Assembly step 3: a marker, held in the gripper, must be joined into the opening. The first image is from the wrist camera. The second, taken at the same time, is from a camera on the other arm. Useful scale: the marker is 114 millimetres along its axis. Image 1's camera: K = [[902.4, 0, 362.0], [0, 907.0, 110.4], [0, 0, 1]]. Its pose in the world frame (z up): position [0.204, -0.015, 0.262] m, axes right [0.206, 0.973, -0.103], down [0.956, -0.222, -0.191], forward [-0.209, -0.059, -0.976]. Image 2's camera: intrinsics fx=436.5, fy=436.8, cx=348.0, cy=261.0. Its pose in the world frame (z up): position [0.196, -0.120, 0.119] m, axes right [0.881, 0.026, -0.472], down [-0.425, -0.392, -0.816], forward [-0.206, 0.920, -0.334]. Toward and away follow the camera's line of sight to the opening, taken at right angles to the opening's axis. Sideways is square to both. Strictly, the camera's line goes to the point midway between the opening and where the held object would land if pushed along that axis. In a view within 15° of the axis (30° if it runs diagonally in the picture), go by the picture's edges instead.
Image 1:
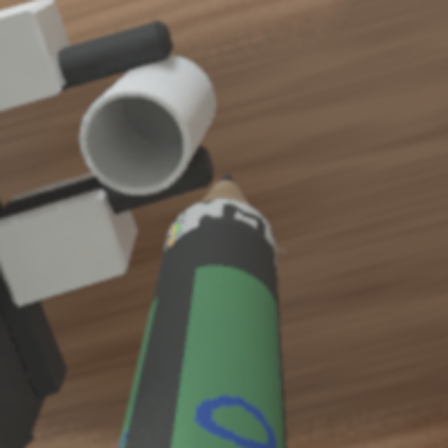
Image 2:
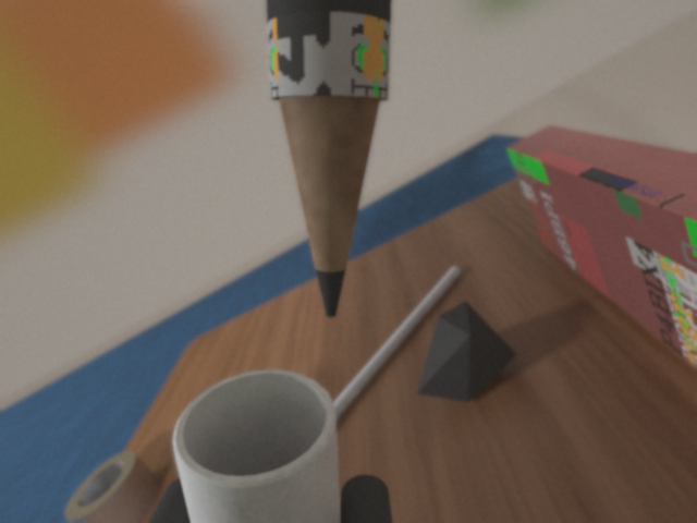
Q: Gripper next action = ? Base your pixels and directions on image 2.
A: Tilt the marker's tail end 3° left and 6° toward the camera, pivoting on its leading end. Shift the marker 12.7 mm left and 15.6 mm toward the camera. Then push it straight in.

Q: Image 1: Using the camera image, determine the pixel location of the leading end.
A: (227, 178)

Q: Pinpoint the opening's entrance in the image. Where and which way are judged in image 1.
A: (135, 143)

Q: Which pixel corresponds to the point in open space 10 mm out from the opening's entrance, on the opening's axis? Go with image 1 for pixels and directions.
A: (122, 158)

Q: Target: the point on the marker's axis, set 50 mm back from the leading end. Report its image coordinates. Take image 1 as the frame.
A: (217, 293)

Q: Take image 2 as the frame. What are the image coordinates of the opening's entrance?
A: (256, 417)

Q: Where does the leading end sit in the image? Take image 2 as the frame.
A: (331, 315)

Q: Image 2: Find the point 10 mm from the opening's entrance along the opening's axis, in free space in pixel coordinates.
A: (248, 358)

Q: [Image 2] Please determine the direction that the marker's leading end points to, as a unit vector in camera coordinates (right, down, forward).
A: [-0.01, 0.96, 0.29]

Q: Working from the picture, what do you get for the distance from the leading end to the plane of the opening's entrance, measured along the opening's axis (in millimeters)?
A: 6.2 mm

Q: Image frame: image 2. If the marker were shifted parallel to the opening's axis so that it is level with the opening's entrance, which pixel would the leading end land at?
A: (332, 346)

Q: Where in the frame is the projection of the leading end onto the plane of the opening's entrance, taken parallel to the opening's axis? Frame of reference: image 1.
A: (231, 168)

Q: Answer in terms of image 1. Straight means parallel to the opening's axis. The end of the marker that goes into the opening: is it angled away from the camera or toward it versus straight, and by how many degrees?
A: Away from the camera, 4°

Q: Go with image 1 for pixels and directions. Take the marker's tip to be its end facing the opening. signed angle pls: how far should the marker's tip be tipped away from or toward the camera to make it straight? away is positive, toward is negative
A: -4°
